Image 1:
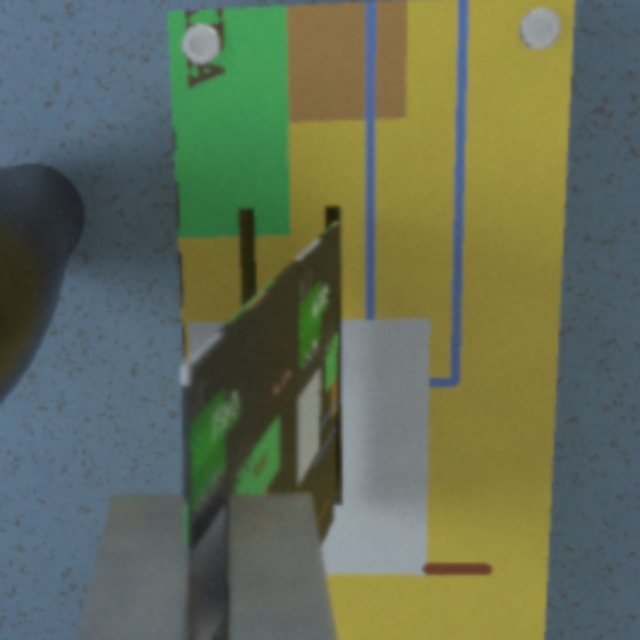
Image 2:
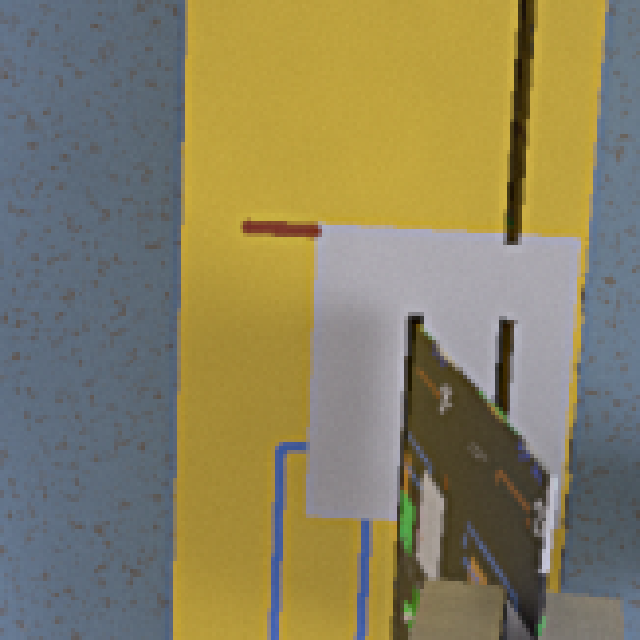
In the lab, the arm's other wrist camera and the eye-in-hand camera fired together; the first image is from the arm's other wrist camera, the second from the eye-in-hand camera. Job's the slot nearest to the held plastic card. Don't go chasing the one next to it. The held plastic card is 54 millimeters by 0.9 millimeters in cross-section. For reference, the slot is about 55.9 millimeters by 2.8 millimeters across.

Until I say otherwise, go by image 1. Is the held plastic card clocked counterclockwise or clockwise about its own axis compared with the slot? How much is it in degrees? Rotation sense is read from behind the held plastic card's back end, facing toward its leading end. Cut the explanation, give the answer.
Clockwise, 2 degrees

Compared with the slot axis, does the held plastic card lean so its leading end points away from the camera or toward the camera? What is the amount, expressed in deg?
0 degrees

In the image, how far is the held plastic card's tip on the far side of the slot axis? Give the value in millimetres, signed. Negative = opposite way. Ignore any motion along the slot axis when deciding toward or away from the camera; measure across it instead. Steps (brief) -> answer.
Image 1: leading end at (334, 375), slot at (334, 361)
Image 2: leading end at (405, 488), slot at (407, 478)
Let g be the gap along the axis, d the offset away from image 1's camera, and s the offset to the right in image 1
s ≈ 0.1 mm
In image 1 it looks 2.6 mm out along the axis: 0.27 g + 0.96 d = 2.6
In image 2 it looks 1.6 mm out along the axis: 0.28 g - 0.96 d + 0.04 s = 1.6
Solving: g = 7.6 mm, d = 0.6 mm
So: 0.6

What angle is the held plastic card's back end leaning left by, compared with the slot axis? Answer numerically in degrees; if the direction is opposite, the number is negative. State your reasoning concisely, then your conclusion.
Leading end at (334, 375)
50 mm back along its center line: (267, 482)
If it were straight, that would be at (336, 482)
The difference has a component of 69.9 px left
At about 7.41 px/mm, that's 69.9 / 7.41 = 9.4 mm
Its back end leans asin(9.4 / 50) = 11° that way, so its leading end points right
So: 11
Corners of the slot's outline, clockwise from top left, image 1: (324, 205), (340, 205), (342, 505), (327, 505)
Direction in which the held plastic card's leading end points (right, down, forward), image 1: [0.31, -0.29, 0.91]
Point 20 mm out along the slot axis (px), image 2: (404, 514)
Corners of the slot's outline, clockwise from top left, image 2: (407, 313), (424, 314), (406, 636), (390, 635)
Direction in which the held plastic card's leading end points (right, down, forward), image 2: [-0.16, -0.21, 0.96]
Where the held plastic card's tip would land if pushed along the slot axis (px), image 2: (407, 475)
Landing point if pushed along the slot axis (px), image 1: (334, 363)
